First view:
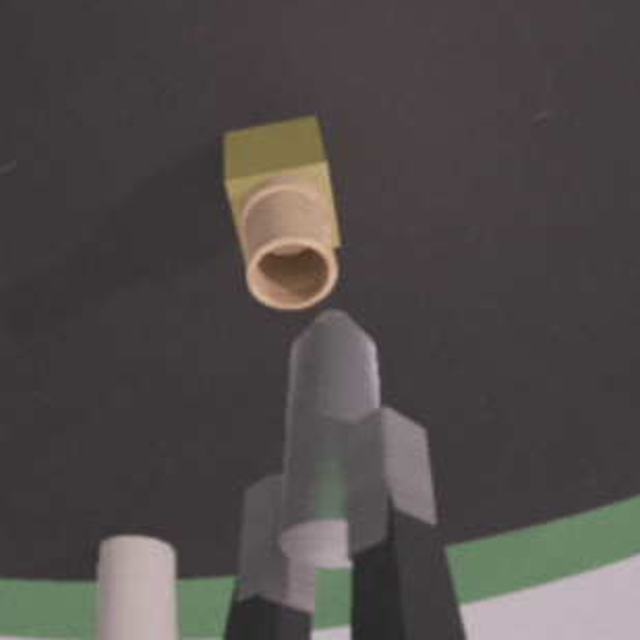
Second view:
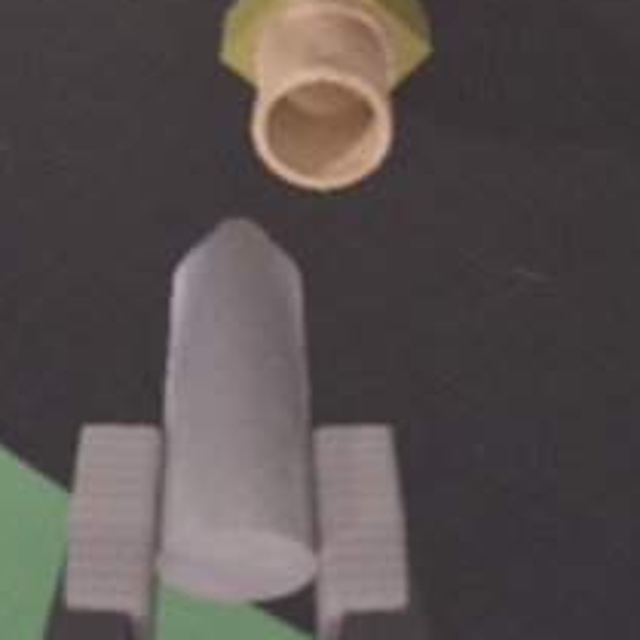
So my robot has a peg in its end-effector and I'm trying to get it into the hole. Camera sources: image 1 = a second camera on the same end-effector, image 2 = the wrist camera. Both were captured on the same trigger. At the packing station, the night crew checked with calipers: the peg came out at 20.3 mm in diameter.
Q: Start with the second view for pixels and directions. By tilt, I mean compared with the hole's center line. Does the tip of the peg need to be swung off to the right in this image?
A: Yes.
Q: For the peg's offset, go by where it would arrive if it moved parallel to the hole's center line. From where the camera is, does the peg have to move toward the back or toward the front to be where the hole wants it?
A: front
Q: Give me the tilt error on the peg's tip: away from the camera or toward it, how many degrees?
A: Toward the camera, 4°
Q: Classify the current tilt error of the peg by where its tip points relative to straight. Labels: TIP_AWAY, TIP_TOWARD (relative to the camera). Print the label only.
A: TIP_TOWARD
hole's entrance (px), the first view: (291, 275)
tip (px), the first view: (333, 320)
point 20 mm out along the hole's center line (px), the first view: (297, 317)
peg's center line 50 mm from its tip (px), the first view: (333, 487)
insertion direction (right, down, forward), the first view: [-0.13, -0.51, 0.85]
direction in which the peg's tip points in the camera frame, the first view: [0.00, -0.53, 0.85]
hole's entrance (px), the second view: (322, 131)
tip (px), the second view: (237, 234)
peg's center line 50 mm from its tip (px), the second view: (236, 482)
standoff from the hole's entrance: 34.3 mm
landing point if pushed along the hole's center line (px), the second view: (255, 131)
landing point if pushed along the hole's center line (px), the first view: (318, 245)
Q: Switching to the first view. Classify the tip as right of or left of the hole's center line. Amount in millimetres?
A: right, 9.5 mm
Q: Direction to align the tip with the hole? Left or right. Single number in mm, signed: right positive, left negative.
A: -9.5
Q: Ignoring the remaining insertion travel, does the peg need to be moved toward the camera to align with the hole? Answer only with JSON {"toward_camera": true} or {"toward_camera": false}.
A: {"toward_camera": false}
